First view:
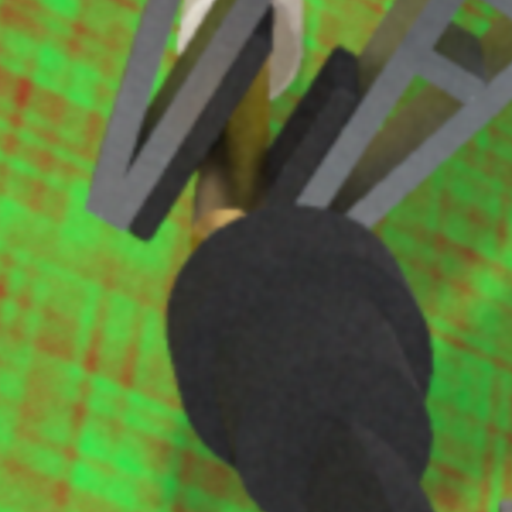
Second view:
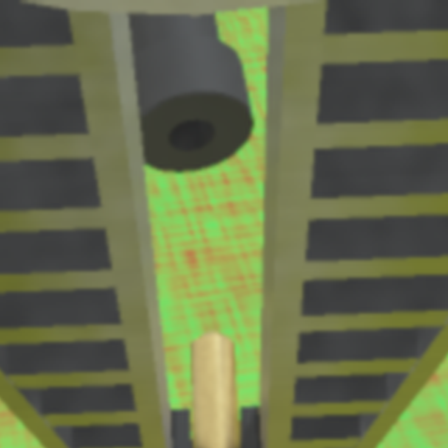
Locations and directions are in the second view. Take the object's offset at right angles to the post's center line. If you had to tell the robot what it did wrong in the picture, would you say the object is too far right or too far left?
I'd say it's too far left.
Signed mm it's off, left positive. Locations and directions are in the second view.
1.7 mm
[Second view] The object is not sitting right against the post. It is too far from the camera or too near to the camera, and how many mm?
Too near to the camera, by 7.0 mm.
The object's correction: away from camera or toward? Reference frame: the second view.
Away from the camera.
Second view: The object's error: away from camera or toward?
Toward the camera.
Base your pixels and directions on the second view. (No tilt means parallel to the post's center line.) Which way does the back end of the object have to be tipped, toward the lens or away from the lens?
Away from the lens
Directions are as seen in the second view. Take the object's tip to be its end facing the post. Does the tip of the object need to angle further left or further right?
Further left
